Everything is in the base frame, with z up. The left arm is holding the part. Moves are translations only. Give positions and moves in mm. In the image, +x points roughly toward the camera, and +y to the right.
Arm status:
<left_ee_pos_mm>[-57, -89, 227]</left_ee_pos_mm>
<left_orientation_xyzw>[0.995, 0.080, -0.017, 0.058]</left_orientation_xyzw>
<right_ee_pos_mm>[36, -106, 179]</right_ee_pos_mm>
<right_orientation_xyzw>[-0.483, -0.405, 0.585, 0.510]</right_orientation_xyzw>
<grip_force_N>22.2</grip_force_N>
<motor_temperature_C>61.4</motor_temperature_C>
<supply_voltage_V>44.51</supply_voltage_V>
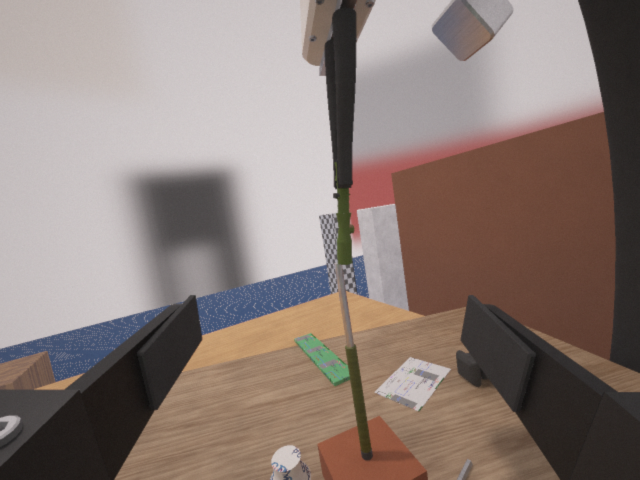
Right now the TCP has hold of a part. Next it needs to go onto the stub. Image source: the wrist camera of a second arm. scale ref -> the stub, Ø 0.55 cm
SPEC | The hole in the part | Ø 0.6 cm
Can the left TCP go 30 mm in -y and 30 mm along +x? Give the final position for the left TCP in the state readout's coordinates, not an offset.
[-27, -119, 227]
